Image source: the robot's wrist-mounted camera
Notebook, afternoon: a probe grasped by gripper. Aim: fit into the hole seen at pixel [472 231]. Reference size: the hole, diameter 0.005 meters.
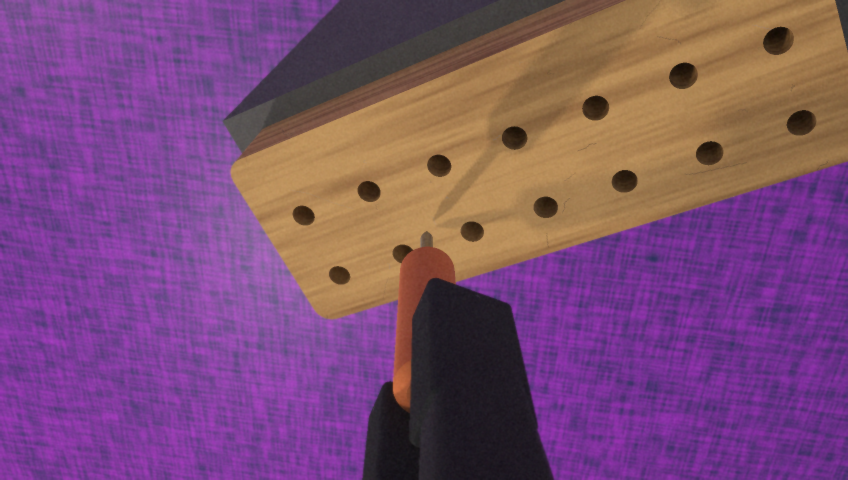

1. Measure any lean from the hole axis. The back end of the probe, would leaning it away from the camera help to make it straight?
Yes

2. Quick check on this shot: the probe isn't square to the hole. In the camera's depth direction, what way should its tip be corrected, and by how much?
Toward the camera, 11°

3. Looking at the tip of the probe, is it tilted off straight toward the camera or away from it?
Away

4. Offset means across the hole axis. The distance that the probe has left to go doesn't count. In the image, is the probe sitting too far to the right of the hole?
No

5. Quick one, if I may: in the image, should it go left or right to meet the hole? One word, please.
right

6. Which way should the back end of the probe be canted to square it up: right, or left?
It should be canted left.

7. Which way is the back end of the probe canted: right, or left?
It's canted right.

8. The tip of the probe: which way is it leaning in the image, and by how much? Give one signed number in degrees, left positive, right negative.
7°
